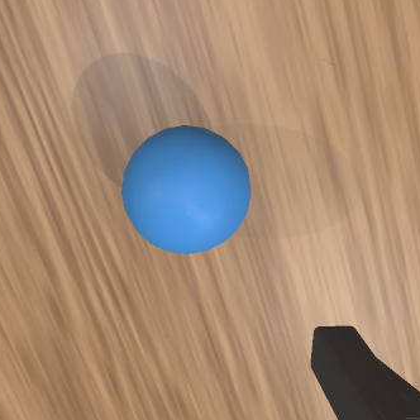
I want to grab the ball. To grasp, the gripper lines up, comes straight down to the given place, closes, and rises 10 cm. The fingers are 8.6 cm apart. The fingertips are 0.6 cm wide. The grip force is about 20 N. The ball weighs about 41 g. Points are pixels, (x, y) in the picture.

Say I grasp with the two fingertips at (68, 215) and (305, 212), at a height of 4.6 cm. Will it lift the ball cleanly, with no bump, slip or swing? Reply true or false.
false
